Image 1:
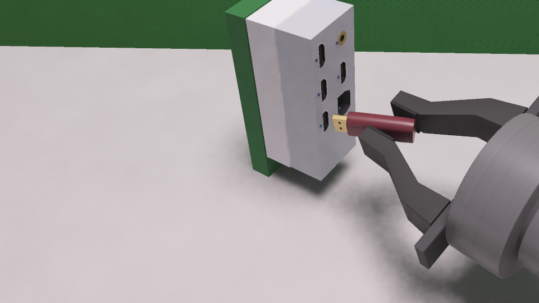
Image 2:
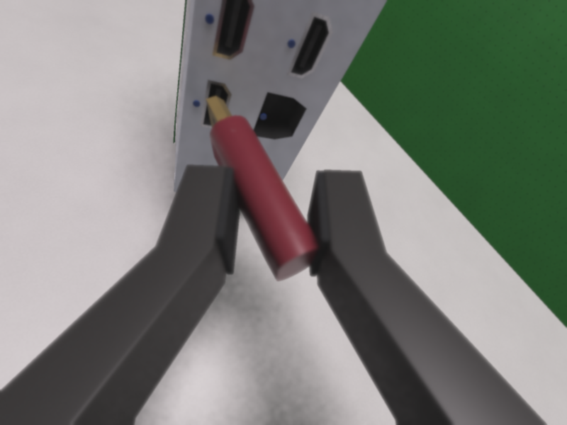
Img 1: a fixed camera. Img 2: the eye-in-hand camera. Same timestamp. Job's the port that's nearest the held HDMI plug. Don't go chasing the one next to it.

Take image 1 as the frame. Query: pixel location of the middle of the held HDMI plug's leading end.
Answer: (334, 121)

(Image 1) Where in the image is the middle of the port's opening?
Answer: (325, 120)

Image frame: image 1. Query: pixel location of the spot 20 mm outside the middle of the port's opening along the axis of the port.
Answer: (353, 132)

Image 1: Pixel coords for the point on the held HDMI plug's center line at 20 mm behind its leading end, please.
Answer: (367, 125)

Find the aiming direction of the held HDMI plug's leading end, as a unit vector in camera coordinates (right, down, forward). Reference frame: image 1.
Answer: [-0.94, -0.13, 0.33]

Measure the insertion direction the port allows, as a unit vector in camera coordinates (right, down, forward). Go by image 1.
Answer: [-0.77, -0.36, 0.52]

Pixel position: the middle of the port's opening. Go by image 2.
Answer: (215, 106)

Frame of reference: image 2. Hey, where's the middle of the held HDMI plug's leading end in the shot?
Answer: (217, 115)

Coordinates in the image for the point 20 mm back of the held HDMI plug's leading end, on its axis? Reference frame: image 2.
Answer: (247, 171)

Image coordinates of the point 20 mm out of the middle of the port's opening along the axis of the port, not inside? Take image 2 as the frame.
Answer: (218, 158)

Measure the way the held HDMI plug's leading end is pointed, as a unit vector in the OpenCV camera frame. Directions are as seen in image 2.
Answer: [-0.45, -0.81, 0.36]

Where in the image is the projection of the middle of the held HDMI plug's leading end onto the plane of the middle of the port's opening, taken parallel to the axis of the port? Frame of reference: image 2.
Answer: (216, 101)

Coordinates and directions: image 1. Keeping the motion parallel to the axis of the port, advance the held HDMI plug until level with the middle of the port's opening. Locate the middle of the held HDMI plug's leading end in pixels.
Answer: (325, 118)

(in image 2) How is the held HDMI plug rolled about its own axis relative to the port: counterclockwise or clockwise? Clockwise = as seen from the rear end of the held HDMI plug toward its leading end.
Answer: counterclockwise

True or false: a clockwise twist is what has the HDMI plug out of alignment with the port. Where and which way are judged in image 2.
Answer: False

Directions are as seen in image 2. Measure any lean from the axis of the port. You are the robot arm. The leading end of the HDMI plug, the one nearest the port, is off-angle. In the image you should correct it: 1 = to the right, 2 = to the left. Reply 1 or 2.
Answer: 1

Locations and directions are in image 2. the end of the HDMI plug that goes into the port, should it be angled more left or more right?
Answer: right

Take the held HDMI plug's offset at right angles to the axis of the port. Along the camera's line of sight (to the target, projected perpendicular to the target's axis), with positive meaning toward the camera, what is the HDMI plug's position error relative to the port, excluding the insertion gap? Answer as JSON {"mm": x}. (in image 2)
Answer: {"mm": 2.1}

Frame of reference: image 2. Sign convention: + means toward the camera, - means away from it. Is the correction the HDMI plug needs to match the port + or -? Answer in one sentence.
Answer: The correction is -.

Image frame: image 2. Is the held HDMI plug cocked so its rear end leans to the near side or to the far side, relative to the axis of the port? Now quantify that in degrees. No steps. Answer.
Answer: 3 deg to the far side

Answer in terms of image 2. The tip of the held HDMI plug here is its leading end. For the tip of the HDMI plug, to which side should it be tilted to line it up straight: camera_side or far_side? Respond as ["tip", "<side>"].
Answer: ["tip", "far_side"]

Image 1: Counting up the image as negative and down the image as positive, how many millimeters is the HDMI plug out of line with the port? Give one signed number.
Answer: -1.4 mm
